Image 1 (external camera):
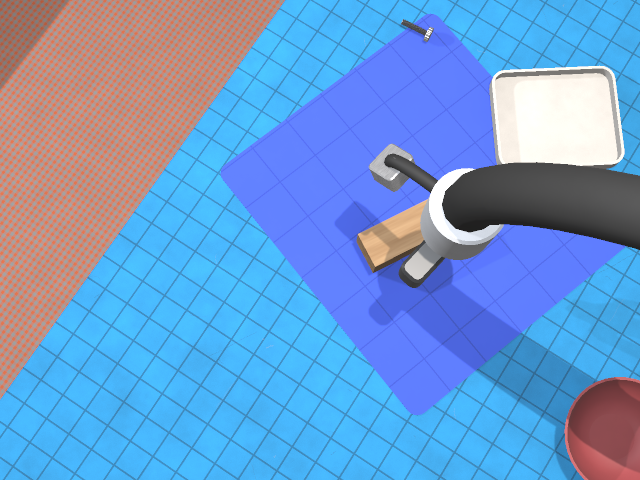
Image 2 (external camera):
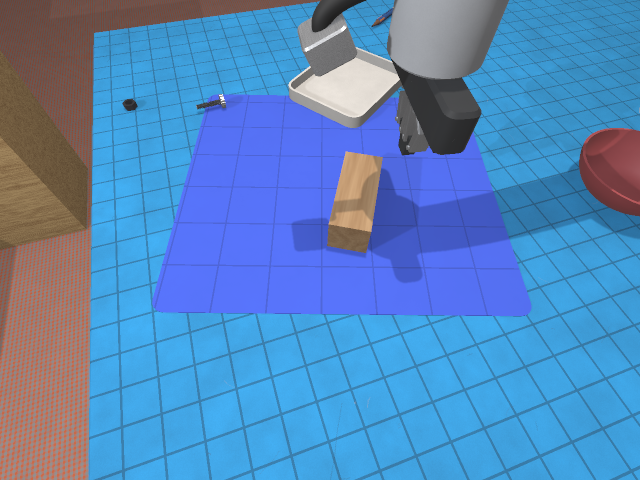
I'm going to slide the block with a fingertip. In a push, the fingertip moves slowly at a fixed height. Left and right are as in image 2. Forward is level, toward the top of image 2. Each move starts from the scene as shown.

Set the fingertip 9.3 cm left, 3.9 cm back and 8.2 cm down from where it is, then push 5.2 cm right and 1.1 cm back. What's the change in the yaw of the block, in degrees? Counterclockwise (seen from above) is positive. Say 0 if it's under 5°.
37

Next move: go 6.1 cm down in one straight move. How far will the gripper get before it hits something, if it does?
All the way

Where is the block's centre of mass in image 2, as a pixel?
(355, 200)

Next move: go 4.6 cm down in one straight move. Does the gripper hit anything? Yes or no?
No

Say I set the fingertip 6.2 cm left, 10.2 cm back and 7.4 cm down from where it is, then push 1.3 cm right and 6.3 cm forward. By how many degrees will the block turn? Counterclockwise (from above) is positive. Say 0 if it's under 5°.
0
